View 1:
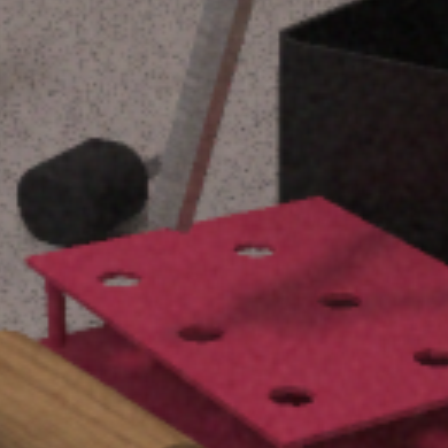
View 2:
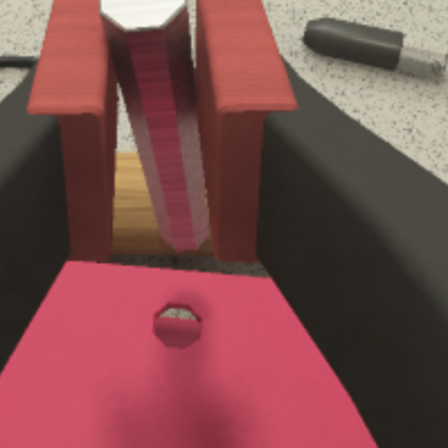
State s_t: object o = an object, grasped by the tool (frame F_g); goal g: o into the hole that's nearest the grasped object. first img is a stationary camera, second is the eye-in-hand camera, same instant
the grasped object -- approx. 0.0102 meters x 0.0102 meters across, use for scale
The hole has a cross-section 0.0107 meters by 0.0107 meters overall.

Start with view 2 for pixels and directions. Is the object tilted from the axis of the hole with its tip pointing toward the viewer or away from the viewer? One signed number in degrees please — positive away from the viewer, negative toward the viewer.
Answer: +17.5
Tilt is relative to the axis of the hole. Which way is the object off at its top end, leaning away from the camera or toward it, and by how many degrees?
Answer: Toward the camera, 17.5°
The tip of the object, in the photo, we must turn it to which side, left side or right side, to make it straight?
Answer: left
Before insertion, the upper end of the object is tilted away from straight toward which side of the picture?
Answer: Left
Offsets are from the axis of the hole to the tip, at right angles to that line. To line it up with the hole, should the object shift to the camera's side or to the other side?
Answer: the camera's side
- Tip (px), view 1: (169, 224)
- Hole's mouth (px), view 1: (201, 332)
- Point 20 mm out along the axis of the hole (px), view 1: (199, 253)
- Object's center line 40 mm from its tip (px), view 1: (215, 52)
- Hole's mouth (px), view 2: (177, 325)
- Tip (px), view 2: (184, 227)
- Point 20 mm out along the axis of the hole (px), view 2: (178, 279)
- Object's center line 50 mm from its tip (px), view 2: (167, 132)
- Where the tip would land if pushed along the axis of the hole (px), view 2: (182, 295)
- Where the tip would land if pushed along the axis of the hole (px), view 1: (172, 338)
